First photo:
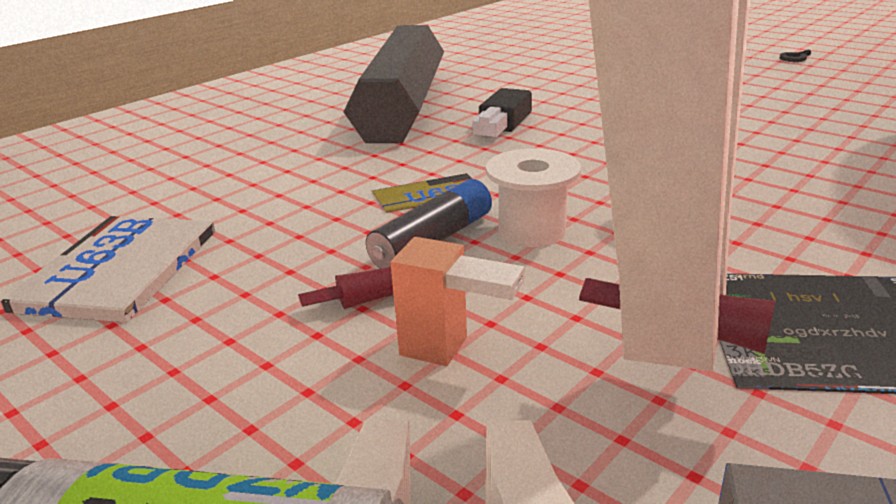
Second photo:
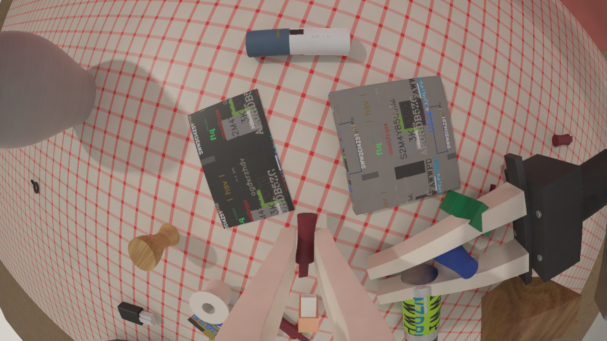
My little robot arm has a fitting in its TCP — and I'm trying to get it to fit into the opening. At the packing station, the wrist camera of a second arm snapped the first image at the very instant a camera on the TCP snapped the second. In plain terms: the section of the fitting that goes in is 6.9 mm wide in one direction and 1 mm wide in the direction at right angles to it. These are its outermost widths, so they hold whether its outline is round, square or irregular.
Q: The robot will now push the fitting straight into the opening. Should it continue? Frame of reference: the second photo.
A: Not yet. Tilt the fitting's rear end 3° left, pivoting on its tip. Twist it 26° clockwise, as seen from its rear end. Shift the fitting 3.5 mm right. Then guide it straight in.
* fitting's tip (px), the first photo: [582, 287]
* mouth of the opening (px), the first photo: [518, 283]
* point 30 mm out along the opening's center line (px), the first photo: [642, 305]
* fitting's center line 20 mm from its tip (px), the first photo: [666, 305]
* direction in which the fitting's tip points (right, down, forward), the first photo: [-0.89, -0.18, 0.41]
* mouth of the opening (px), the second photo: [308, 295]
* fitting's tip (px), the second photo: [303, 276]
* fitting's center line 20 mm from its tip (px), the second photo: [305, 249]
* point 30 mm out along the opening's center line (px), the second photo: [309, 256]
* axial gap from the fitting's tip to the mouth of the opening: 15.1 mm
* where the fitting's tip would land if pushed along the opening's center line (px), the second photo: [303, 295]
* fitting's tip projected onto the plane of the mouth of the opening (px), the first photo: [522, 277]
